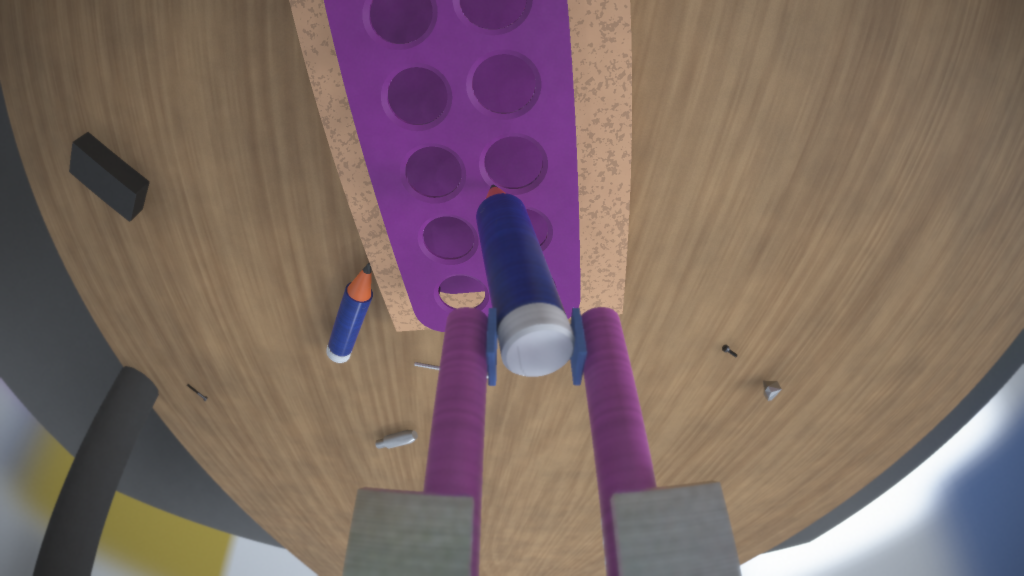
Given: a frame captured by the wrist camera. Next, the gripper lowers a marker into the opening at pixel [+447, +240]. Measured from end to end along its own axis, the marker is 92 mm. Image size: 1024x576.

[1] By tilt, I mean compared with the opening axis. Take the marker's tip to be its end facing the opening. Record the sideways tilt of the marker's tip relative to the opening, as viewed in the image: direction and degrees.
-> Left, 8°
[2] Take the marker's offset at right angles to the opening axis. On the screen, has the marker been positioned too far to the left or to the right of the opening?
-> It has been positioned too far to the right.
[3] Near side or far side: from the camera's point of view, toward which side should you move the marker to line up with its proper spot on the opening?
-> Far side
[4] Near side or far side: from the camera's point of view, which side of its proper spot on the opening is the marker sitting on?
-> Near side
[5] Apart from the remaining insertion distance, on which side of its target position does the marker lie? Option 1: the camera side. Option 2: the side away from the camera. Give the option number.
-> 1
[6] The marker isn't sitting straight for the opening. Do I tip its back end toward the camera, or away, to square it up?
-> Away
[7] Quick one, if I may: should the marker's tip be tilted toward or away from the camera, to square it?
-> Toward
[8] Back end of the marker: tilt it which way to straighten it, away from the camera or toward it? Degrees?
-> Away from the camera, 3°
